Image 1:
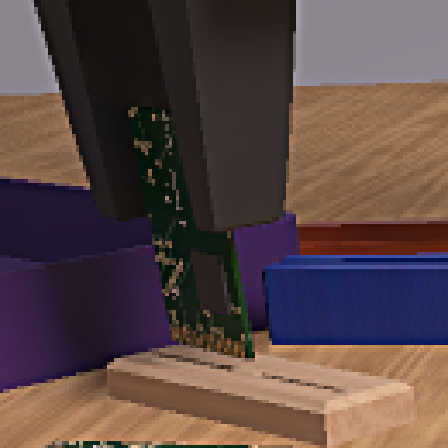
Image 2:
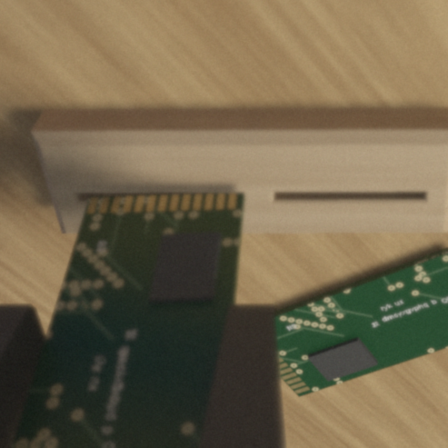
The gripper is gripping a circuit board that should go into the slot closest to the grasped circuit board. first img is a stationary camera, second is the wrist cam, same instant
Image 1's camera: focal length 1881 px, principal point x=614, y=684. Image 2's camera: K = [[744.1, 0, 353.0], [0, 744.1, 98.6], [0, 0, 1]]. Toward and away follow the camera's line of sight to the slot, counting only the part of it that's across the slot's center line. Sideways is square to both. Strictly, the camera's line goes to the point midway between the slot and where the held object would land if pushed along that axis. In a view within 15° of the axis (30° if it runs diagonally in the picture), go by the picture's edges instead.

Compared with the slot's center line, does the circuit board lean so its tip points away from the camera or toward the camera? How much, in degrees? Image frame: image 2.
Toward, 5°
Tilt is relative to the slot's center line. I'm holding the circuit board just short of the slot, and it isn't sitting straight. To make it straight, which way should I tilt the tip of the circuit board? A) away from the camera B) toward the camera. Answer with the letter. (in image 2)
A
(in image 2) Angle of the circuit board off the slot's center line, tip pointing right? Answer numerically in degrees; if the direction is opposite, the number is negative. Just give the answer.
-5
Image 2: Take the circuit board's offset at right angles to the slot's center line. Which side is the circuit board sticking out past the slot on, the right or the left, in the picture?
right
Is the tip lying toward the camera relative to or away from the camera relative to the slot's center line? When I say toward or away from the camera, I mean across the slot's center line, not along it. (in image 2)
Toward
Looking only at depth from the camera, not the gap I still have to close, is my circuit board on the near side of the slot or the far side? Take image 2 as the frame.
It's on the near side.
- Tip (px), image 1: x=213, y=350
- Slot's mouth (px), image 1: x=195, y=360
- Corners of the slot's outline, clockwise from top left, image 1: x=154, y=354, x=161, y=352, x=238, y=367, x=231, y=369
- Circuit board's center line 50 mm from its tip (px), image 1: x=170, y=118
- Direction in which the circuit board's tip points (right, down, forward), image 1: [0.07, 0.87, 0.48]
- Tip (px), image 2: x=167, y=196
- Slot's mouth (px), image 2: x=152, y=198
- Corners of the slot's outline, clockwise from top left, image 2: x=75, y=194, x=227, y=193, x=229, y=202, x=77, y=202
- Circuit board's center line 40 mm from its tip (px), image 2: x=124, y=414
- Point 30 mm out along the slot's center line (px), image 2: x=106, y=333
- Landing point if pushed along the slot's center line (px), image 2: x=170, y=188
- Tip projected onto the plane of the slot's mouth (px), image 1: x=214, y=360
